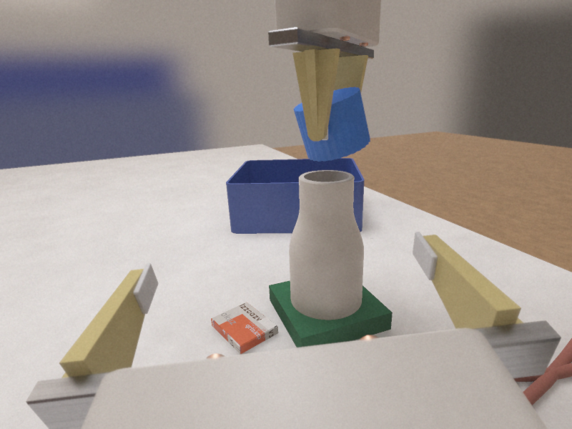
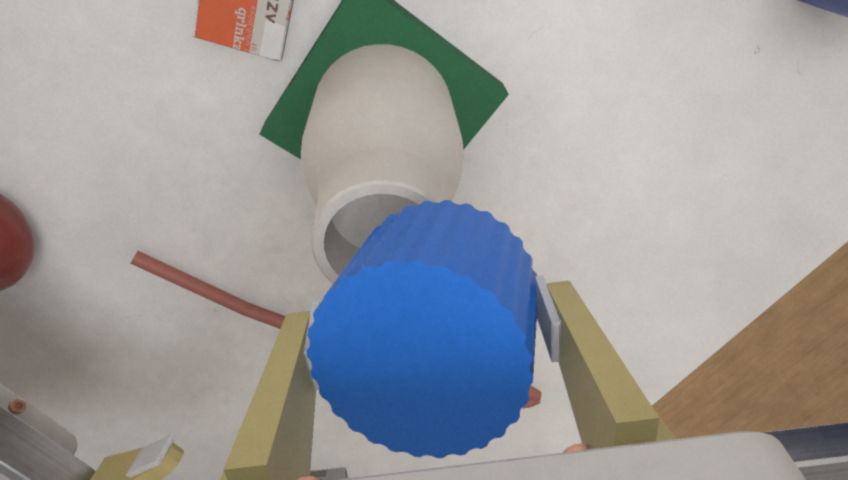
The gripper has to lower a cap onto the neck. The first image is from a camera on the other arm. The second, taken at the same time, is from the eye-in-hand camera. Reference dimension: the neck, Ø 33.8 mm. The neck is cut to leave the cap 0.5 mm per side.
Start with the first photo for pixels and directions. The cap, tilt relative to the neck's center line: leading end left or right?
right
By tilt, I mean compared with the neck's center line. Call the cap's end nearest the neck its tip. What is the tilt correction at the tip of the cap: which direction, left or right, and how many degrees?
Left, 15°
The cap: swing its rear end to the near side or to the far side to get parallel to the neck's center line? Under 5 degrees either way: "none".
far side
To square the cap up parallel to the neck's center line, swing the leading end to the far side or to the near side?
near side
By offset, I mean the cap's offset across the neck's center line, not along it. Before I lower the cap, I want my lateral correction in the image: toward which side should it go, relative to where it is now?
The left.
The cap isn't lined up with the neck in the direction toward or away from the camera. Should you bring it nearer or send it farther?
Nearer
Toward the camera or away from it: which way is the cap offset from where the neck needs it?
Away
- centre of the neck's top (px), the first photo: [326, 176]
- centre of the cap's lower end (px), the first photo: [338, 147]
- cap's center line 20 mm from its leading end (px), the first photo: [330, 116]
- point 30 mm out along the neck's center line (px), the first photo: [326, 125]
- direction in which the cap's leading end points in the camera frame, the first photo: [0.31, 0.84, 0.45]
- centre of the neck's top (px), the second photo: [382, 245]
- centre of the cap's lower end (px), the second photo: [445, 286]
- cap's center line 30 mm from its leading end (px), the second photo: [417, 364]
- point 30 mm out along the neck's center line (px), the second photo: [382, 327]
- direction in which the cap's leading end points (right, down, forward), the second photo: [0.18, -0.38, 0.91]
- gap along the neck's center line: 15 mm
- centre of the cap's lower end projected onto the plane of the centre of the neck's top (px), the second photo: [440, 248]
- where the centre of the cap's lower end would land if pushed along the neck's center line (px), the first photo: [337, 171]
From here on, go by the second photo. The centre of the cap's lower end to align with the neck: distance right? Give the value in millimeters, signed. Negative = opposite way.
-14
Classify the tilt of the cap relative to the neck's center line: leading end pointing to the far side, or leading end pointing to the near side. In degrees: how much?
far side, 10 degrees
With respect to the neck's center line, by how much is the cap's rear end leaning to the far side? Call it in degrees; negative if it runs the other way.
-10
